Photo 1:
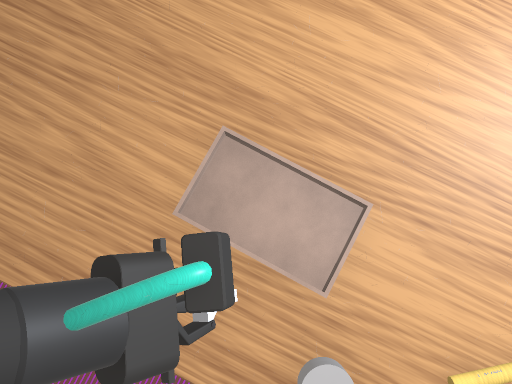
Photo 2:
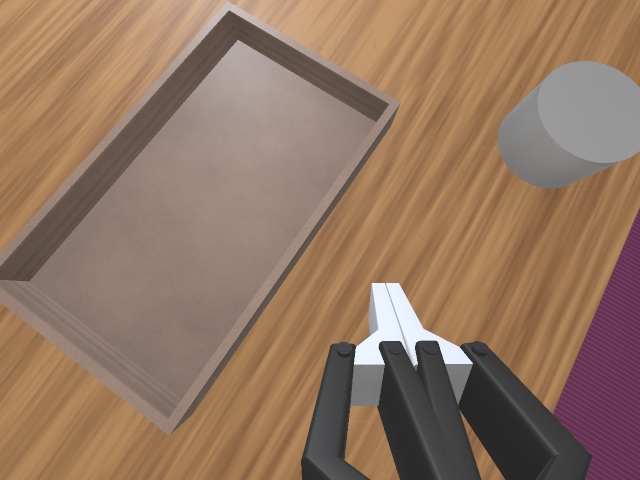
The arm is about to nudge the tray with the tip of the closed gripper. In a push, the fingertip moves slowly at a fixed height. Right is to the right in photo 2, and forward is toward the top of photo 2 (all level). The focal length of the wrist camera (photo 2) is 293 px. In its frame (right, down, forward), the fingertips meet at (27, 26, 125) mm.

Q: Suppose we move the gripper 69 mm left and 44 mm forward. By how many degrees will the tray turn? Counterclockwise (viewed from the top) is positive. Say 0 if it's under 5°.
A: 0

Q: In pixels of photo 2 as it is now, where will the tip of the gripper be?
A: (227, 201)

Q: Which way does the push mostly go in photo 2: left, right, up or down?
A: left

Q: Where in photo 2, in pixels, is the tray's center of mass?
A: (214, 196)

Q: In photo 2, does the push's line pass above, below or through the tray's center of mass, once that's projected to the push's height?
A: Through it
